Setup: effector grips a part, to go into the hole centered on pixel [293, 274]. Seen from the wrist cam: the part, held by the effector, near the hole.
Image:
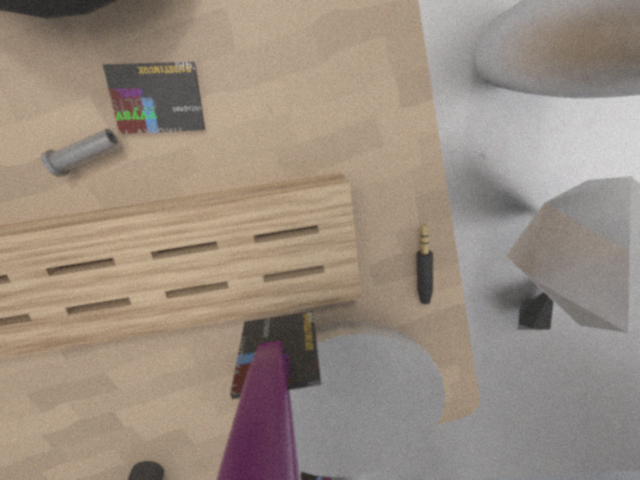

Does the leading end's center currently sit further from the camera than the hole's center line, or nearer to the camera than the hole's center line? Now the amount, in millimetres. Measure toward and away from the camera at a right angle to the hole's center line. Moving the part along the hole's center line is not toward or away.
Further, 3.5 mm
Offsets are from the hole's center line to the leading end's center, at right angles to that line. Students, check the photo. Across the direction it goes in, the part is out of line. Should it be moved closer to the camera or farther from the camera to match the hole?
Closer
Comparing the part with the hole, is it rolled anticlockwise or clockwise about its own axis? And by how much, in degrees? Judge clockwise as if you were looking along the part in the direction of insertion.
0 degrees
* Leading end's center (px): x=279, y=318
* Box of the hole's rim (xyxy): [262, 265, 324, 282]
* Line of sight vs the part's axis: 35 degrees
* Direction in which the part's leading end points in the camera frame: [-0.08, -0.38, 0.92]
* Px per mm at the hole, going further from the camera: 2.2
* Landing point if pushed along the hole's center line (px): x=279, y=281
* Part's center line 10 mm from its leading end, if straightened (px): x=279, y=336
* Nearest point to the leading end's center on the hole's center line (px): x=295, y=309
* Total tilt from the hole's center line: 1 degree
